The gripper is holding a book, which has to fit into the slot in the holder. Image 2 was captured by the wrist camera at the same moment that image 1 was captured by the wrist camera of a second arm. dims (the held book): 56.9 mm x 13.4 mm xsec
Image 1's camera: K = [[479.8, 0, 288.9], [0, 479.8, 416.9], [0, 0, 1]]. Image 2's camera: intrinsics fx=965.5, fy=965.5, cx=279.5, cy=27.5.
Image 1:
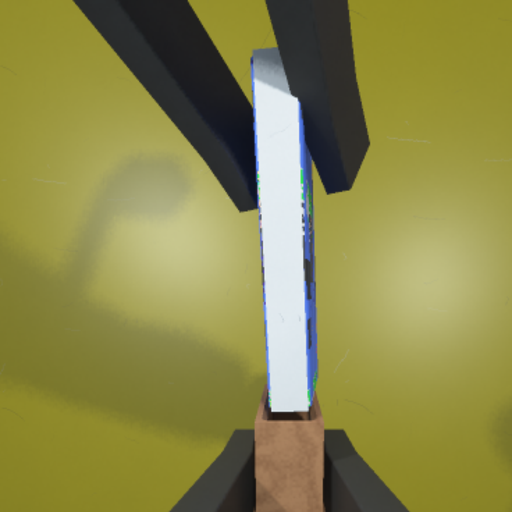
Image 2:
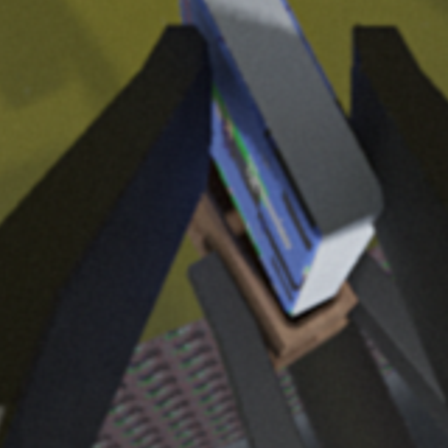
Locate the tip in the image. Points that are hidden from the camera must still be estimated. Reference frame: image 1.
(297, 392)
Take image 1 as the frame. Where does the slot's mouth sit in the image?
(289, 399)
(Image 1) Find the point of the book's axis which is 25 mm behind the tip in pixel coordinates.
(294, 323)
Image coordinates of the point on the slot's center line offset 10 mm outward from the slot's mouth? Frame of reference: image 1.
(289, 373)
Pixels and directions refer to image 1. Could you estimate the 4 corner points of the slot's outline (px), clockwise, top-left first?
(272, 385), (306, 385), (312, 419), (266, 419)
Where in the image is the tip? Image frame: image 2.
(263, 200)
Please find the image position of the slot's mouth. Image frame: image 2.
(254, 211)
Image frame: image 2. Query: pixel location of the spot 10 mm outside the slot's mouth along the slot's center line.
(256, 201)
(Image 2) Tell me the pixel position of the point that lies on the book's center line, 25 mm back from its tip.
(265, 176)
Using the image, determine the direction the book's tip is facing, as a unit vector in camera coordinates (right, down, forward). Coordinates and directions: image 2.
[-0.04, 0.39, 0.92]
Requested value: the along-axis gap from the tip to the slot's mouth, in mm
3 mm
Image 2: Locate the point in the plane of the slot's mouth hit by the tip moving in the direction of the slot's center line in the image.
(262, 203)
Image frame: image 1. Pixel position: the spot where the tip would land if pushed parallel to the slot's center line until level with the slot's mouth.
(297, 399)
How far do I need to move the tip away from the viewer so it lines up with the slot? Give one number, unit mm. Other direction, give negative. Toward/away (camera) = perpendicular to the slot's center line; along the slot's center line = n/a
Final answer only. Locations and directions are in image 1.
-1
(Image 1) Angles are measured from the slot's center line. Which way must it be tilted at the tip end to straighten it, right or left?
left
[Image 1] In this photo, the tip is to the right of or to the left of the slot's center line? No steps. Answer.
right
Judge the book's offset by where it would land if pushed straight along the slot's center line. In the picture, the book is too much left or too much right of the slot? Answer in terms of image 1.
Too much right
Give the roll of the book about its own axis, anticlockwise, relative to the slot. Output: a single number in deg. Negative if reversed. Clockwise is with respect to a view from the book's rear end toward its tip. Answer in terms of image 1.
-5.5
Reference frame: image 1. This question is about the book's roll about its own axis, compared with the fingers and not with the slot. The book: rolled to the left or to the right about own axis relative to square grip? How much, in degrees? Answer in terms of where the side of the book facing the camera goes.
right, 26.4 degrees
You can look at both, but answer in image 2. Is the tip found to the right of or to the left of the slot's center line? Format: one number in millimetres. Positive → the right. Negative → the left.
2
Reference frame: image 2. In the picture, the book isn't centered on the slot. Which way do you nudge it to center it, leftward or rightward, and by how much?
Leftward, 2 mm
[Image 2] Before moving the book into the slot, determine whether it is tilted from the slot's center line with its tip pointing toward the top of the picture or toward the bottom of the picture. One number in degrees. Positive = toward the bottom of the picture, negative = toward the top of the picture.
-1.4
